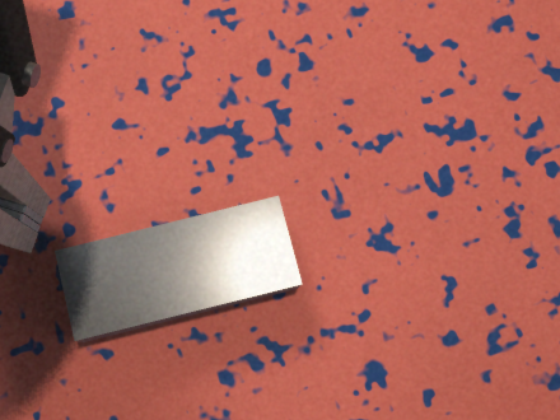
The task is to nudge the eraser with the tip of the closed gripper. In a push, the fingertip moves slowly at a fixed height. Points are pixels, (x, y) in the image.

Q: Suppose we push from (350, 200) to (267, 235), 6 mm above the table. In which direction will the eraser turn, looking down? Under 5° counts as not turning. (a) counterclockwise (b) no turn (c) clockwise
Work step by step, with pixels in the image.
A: In the image, it goes mostly left.
The center of mass is at (179, 270).
The push's line passes through the center of mass.
Pushing left, through the center of mass, slides it with almost no turn.
Answer: b
